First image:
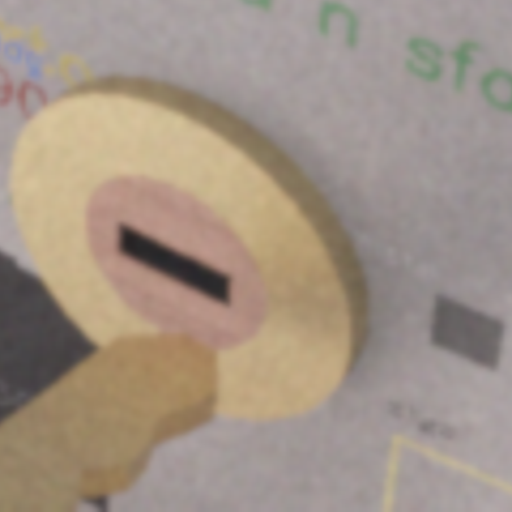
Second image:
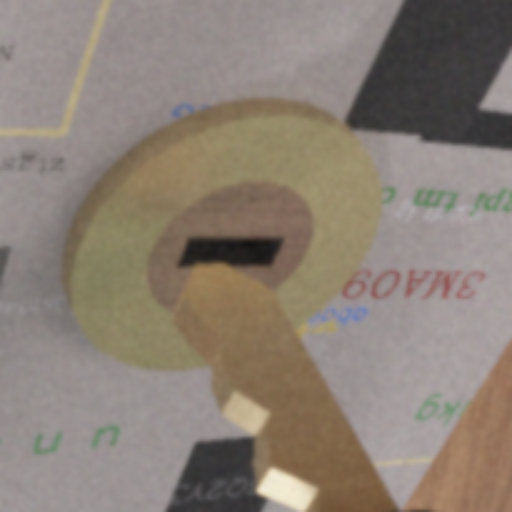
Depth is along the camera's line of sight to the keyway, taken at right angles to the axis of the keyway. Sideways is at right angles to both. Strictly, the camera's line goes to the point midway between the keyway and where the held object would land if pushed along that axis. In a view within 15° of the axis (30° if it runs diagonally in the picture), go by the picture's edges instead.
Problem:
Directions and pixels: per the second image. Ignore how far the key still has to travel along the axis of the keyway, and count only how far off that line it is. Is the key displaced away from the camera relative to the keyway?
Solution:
No
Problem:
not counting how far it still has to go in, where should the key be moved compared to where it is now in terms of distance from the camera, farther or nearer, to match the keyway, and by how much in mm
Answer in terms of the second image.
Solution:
farther, 5 mm
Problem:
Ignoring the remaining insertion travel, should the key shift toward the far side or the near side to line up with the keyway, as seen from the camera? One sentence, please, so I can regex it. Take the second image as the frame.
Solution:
It should shift toward the far side.
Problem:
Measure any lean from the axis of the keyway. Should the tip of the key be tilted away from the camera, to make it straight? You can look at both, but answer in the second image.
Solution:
Yes
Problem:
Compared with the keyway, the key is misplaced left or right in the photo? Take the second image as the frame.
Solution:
Left
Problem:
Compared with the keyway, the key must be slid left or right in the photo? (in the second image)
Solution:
Right
